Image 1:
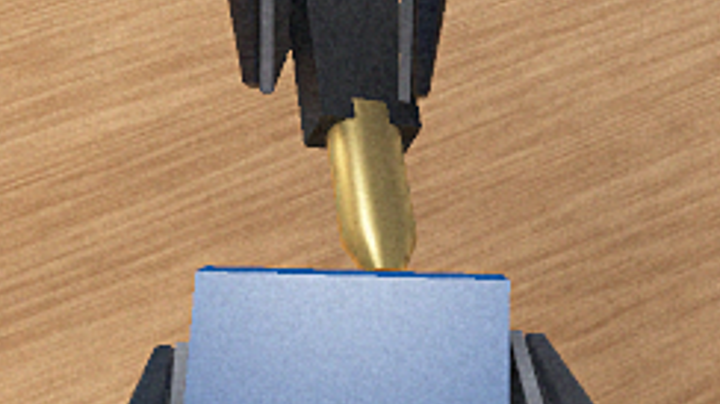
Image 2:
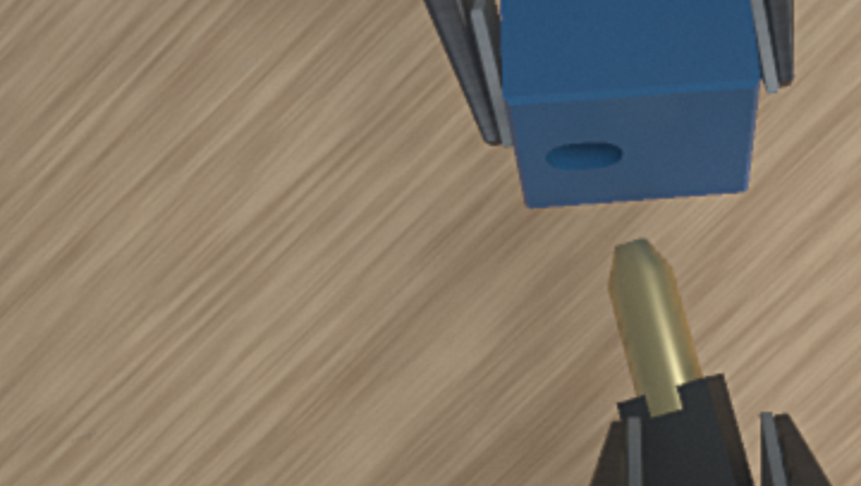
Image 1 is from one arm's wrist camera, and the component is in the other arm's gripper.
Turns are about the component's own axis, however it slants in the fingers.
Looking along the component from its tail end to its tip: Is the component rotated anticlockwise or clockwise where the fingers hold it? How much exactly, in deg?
23.8° anticlockwise
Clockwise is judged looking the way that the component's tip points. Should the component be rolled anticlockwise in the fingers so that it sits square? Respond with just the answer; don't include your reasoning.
No
